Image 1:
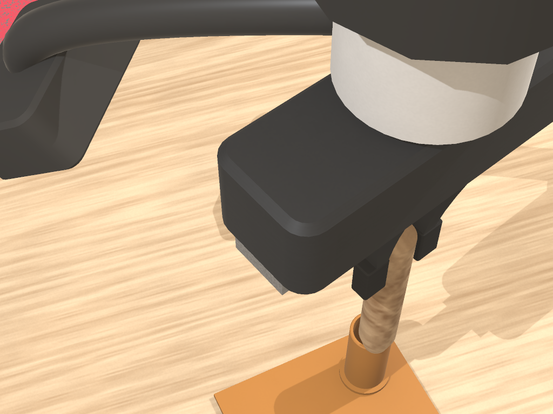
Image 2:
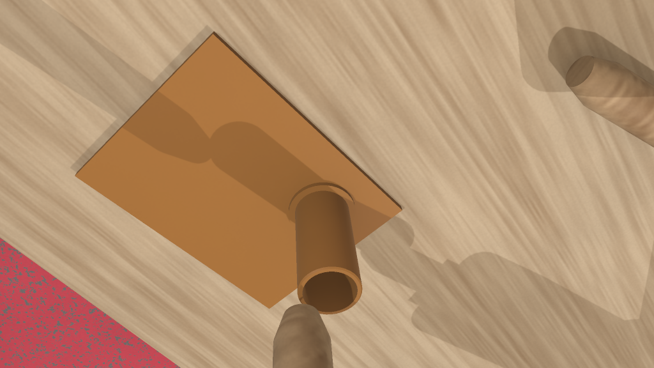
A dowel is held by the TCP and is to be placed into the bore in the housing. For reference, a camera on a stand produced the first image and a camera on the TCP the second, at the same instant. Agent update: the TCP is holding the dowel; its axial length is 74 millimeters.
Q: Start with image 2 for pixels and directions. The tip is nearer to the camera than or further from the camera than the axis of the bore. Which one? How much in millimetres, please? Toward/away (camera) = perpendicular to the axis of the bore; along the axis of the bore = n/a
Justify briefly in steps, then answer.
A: Image 2: tip at (301, 317), bore at (330, 292)
Image 1: tip at (375, 342), bore at (371, 330)
Let g be the gap along the axis, d the offset away from image 2's camera, and s the offset to the right in image 2
s ≈ -7.8 mm
In image 2 it looks 5.4 mm out along the axis: 0.7 g + 0.71 d + 0.03 s = 5.4
In image 1 it looks 2.2 mm across the axis (right is positive): 1.0 d + 0.04 s = 2.2
Solving: g = 5.5 mm, d = 2.5 mm
=> further, 2.5 mm
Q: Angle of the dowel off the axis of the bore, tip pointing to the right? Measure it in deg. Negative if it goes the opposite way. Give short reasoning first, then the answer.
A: Tip at (301, 317)
10 mm back along its center line: (302, 348)
If it were straight, that would be at (302, 348)
The difference has a component of 0.3 px to the left
At about 4.2 px/mm, that's 0.3 / 4.2 = 0.1 mm
Its back end leans asin(0.1 / 10) = 1° that way, so its tip points to the right
=> +1
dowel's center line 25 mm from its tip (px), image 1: (381, 310)
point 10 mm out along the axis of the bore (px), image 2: (333, 321)
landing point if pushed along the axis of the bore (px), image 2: (300, 301)
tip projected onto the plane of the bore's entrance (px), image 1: (374, 349)
